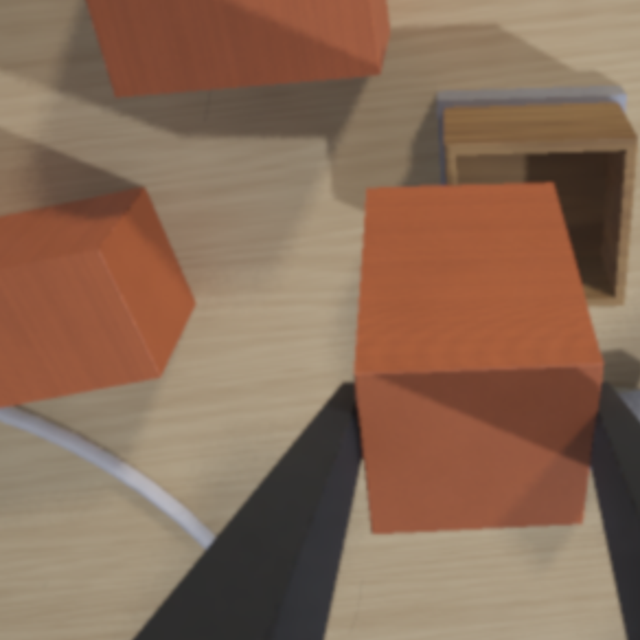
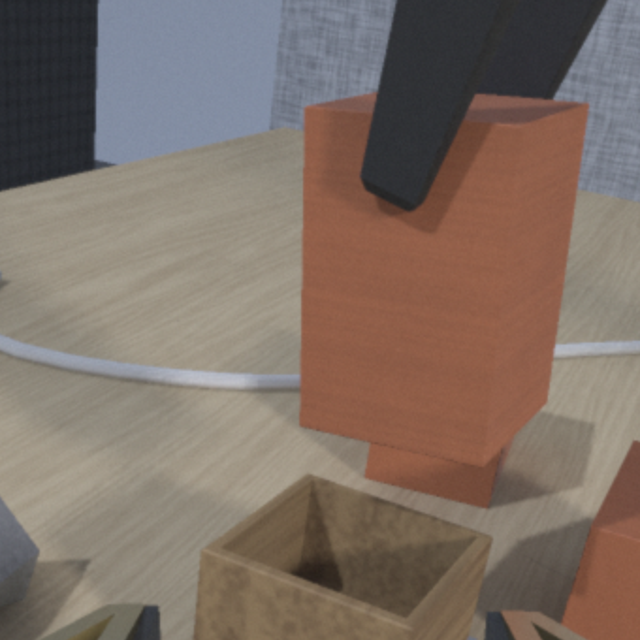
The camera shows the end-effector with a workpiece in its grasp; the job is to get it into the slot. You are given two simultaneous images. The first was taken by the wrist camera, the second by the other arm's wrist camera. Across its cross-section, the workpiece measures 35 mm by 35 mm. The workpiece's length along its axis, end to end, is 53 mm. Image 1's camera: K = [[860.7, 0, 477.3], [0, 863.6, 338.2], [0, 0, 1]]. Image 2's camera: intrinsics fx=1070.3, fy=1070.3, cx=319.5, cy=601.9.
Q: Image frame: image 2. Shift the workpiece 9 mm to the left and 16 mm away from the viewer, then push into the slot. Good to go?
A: Not yet. That move goes the wrong way. Swing the workpiece's tail end 6 deg to the right, pivoting on its leading end. Shift the workpiece 9 mm to the left and 16 mm toward the viewer. Then push it straight in.

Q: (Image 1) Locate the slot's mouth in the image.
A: [539, 230]

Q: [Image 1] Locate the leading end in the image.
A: [460, 263]

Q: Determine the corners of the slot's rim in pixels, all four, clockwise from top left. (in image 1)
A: [455, 155], [626, 149], [615, 298], [461, 303]

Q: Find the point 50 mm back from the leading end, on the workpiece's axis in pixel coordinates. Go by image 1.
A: [477, 443]

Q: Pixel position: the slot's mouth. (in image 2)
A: [354, 541]

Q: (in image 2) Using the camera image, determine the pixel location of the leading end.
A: [427, 415]

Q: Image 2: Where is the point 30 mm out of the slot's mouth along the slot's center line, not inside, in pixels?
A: [381, 387]

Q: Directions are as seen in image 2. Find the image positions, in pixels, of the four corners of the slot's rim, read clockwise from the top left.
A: [219, 547], [312, 479], [478, 536], [406, 618]

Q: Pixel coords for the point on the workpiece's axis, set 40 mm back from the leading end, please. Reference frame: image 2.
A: [445, 188]

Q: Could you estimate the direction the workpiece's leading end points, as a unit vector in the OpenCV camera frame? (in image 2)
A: [-0.02, 0.85, 0.52]

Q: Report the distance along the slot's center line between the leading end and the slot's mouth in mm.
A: 21 mm

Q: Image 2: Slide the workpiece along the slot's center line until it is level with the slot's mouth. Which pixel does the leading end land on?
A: [407, 513]

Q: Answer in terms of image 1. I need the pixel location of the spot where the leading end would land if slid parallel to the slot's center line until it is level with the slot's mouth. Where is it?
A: [459, 219]
